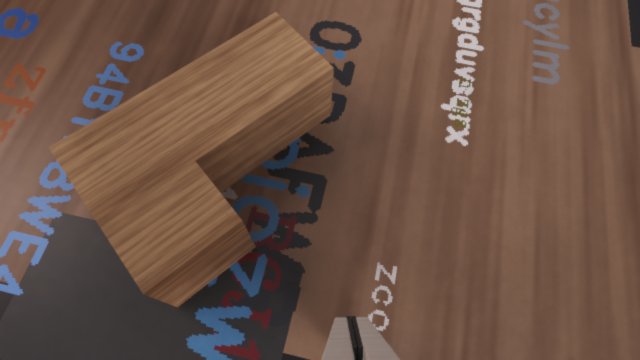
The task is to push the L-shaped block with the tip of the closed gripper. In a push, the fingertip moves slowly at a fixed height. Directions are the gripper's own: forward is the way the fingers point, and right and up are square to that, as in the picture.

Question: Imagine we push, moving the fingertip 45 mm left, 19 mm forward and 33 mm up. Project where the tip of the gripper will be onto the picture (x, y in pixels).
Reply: (195, 206)

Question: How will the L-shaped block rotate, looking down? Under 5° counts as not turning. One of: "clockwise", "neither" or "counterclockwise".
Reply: clockwise
